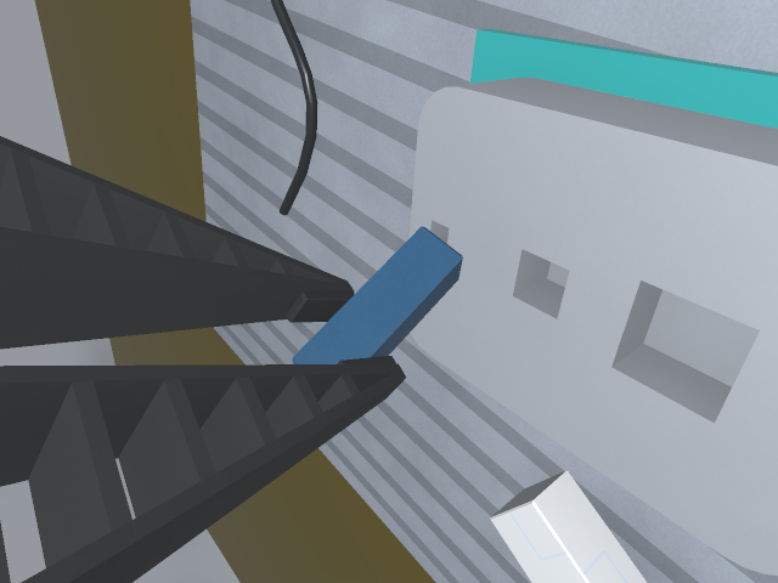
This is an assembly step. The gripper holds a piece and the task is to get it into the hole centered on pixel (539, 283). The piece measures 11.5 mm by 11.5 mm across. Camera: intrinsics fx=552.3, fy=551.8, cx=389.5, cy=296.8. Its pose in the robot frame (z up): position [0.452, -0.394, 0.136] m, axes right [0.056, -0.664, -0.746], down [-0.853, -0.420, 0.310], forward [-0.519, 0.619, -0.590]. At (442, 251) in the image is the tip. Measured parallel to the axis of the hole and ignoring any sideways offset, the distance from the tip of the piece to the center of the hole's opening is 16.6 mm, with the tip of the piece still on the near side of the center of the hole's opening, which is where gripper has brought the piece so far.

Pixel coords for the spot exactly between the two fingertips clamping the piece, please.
(366, 337)

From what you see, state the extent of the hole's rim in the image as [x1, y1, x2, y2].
[512, 249, 569, 319]

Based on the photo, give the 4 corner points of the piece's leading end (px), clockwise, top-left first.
(425, 227), (462, 255), (458, 275), (424, 248)

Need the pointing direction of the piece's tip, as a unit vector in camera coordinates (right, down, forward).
[0.67, -0.70, 0.25]

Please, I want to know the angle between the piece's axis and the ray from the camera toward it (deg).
69

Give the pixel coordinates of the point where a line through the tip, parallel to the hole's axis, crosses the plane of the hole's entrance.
(489, 233)

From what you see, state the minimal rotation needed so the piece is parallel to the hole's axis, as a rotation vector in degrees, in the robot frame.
[0, 30, 0]

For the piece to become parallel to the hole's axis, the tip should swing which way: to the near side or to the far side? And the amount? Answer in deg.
21° to the far side

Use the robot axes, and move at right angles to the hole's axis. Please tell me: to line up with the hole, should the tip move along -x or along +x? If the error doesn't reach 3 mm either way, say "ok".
-x

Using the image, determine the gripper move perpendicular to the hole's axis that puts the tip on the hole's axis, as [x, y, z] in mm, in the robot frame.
[-6.5, -15.9, 0.0]

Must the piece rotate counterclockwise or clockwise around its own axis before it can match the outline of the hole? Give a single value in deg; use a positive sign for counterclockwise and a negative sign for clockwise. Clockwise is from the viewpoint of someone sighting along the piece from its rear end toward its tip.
23

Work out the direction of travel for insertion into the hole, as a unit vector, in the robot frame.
[0.00, 0.00, -1.00]

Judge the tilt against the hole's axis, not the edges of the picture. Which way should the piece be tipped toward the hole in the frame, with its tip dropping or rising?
dropping

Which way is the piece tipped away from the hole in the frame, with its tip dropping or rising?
rising

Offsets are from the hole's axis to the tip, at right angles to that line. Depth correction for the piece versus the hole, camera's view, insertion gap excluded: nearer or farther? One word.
nearer

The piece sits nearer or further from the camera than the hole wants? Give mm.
Further, 8 mm.

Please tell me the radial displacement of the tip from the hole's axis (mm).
17
